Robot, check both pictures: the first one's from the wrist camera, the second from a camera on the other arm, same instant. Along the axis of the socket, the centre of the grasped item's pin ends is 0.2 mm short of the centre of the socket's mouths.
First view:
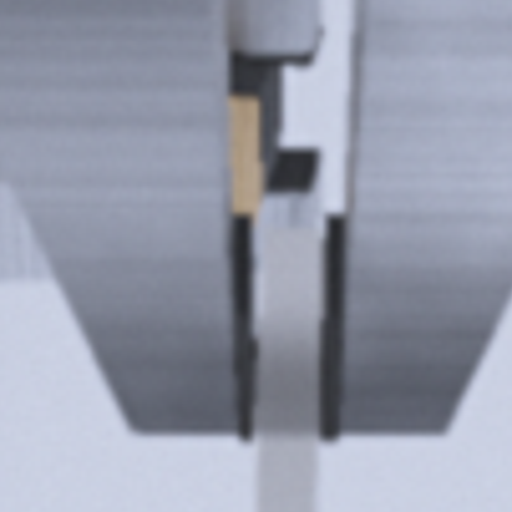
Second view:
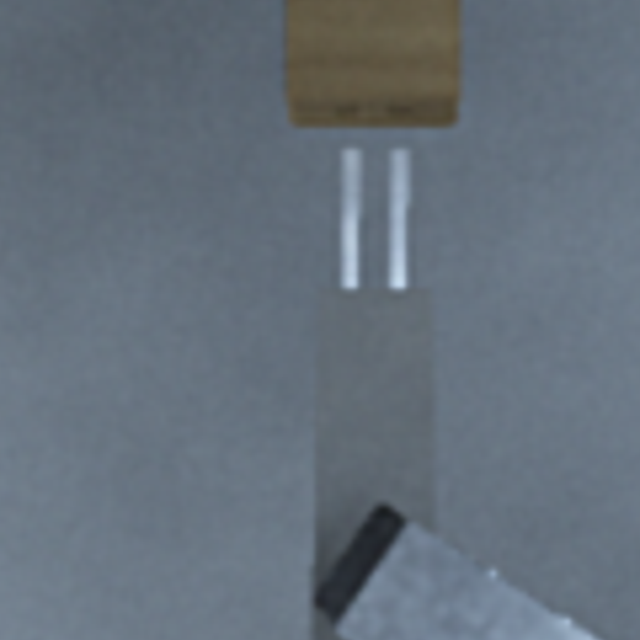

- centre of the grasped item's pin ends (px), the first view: [294, 214]
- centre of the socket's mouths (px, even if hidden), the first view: [196, 209]
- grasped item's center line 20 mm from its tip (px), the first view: [289, 370]
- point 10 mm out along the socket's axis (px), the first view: [172, 280]
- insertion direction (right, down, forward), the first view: [0.10, -0.56, 0.82]
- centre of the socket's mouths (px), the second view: [373, 114]
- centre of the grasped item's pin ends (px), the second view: [375, 151]
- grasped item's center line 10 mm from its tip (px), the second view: [374, 339]
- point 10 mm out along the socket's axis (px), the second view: [373, 309]
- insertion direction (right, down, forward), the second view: [0.00, -0.95, 0.32]
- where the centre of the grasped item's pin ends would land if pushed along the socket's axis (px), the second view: [375, 147]
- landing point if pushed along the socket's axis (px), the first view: [294, 213]

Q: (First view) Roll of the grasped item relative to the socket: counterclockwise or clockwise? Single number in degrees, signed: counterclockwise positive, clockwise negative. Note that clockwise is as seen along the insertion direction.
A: -1

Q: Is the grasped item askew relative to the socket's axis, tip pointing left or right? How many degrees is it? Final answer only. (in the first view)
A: 6 degrees left

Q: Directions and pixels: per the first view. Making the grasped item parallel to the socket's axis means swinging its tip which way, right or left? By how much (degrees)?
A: 6 degrees right

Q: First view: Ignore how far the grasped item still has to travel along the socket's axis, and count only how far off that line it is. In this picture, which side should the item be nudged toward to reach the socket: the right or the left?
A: It should be nudged toward the left.

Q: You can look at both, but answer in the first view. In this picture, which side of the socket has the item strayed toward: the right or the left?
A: It has strayed toward the right.

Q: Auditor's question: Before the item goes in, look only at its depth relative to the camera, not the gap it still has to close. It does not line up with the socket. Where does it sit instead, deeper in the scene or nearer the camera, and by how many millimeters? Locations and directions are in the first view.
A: Nearer the camera, 2 mm

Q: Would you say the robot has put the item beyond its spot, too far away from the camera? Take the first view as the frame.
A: No
